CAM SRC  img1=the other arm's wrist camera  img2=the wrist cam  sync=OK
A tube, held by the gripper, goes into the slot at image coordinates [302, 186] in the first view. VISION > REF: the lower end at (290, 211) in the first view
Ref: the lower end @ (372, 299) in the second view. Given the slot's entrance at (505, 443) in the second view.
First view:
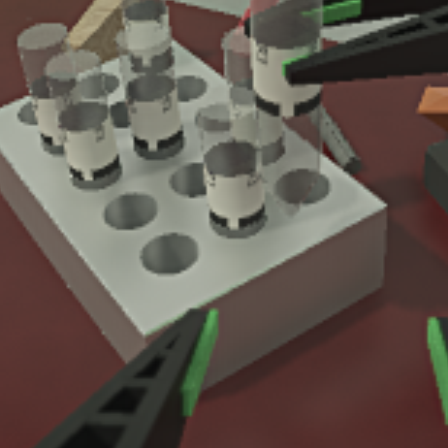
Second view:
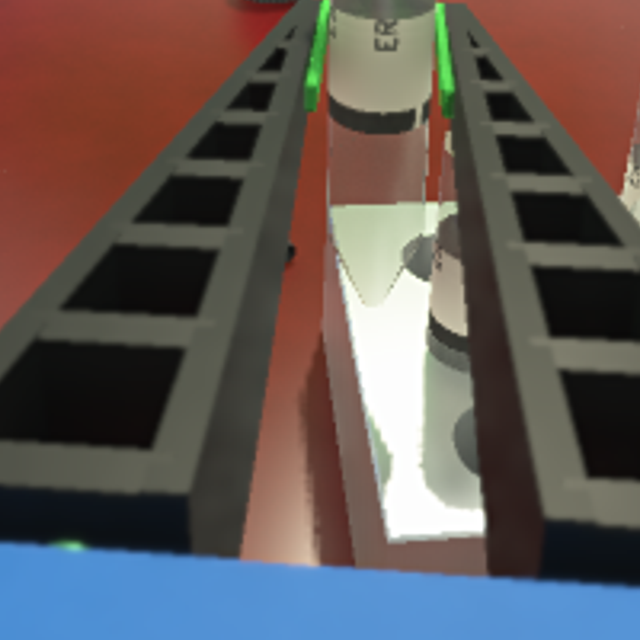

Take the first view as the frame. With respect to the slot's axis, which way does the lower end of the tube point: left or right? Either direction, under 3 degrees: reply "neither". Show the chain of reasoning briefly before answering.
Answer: Lower end at (290, 211)
50 mm back along its center line: (287, 78)
If it were straight, that would be at (283, 76)
The difference has a component of 3.3 px right
At about 3.63 px/mm, that's 3.3 / 3.63 = 0.9 mm
Its top leans asin(0.9 / 50) = 1° that way, so its lower end points left
Final answer: neither
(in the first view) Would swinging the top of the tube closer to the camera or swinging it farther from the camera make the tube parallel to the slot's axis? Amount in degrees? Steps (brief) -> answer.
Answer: Lower end at (290, 211)
50 mm back along its center line: (287, 78)
If it were straight, that would be at (283, 76)
The difference has a component of 1.9 px closer to the camera
At about 1.95 px/mm, that's 1.9 / 1.95 = 1.0 mm
Its top leans asin(1.0 / 50) = 1° that way, so its lower end points farther from the camera
Final answer: farther, 1 degree
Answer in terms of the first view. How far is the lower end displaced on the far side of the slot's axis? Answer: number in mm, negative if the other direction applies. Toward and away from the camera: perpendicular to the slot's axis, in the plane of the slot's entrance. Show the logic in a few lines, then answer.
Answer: The first view: lower end at (290, 211), slot at (302, 186)
The second view: lower end at (372, 299), slot at (505, 443)
Let g be the gap along the axis, d the offset away from the first view's camera, and s the offset to the right in the first view
s ≈ -4.4 mm
In the first view it looks -7.5 mm out along the axis: 0.77 g + 0.64 d + 0.01 s = -7.5
In the second view it looks -29.7 mm across the axis (right is positive): 0.98 d - 0.21 s = -29.7
Solving: g = 16.3 mm, d = -31.2 mm
Final answer: -31.2
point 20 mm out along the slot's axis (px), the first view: (301, 141)
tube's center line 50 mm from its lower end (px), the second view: (379, 77)
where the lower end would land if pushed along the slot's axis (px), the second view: (367, 364)
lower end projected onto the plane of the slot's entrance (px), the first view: (292, 248)
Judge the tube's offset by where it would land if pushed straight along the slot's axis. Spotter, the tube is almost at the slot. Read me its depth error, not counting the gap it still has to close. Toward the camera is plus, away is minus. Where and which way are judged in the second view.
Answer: -14.0 mm
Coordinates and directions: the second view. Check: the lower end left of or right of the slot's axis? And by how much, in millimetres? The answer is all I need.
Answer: left, 28.3 mm
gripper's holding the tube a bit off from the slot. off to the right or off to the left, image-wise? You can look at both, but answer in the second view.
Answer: to the left
